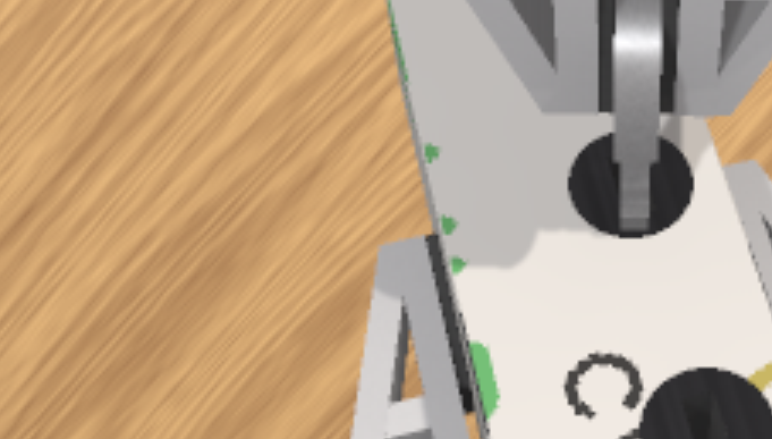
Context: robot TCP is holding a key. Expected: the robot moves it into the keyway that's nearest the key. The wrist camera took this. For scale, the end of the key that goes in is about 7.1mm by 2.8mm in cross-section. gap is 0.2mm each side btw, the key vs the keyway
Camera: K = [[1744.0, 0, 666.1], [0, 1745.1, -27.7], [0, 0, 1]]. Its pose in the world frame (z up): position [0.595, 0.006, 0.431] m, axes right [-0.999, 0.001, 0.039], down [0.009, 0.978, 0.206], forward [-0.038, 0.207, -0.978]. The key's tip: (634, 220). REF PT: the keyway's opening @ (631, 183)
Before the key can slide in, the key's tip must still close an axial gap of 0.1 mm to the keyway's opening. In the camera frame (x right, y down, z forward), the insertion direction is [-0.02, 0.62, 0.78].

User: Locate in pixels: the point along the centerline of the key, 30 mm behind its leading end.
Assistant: (637, 48)
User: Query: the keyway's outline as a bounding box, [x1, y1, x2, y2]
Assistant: [606, 149, 655, 217]
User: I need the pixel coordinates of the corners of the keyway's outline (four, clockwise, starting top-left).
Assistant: (606, 156), (636, 149), (655, 210), (625, 217)
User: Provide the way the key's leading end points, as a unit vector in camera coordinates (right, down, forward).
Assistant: [-0.02, 0.62, 0.78]
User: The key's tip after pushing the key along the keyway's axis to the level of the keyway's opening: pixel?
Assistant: (634, 221)
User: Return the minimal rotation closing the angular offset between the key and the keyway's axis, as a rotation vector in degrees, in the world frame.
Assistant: [0, 0, 0]
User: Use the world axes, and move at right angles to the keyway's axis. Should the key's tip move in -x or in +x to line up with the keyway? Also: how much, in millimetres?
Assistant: +x, 0.3 mm
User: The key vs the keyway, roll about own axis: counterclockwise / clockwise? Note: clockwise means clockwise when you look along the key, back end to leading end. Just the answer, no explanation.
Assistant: Clockwise
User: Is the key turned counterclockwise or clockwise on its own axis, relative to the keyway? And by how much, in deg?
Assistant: Clockwise, 16°
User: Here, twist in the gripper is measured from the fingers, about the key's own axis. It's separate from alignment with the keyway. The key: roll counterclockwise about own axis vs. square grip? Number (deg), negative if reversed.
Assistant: 0
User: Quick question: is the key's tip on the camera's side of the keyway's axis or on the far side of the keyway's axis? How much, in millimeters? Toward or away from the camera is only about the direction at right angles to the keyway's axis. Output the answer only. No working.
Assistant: Camera's side, 4.5 mm
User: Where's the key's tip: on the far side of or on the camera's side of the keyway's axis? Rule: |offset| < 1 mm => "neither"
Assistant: Camera's side
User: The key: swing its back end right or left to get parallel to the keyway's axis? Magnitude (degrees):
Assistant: 0°
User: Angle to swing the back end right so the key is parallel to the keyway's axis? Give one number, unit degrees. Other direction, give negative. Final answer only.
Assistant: 0
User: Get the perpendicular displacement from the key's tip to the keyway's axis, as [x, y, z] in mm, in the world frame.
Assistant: [0.3, -2.9, -3.5]
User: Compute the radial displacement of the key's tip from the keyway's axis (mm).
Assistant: 4.5 mm
